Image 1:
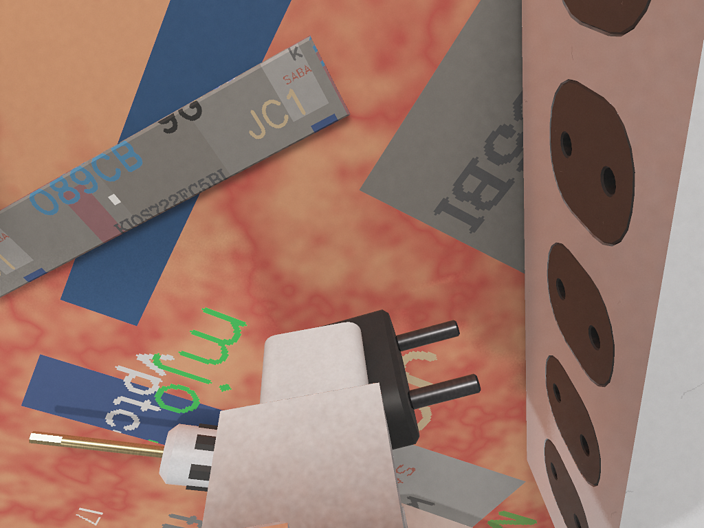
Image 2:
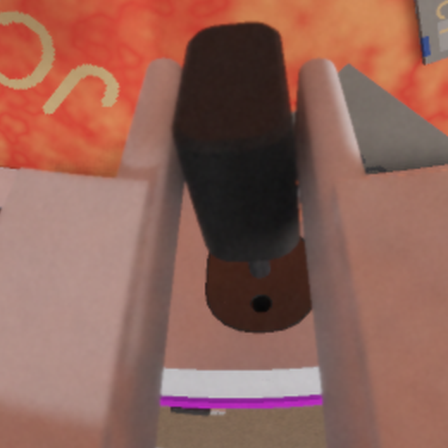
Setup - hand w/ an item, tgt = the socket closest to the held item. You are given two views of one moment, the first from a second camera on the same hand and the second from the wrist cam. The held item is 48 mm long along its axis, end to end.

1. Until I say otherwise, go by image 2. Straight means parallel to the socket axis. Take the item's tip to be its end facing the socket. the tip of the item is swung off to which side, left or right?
right
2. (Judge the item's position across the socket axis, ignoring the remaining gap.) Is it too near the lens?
Yes
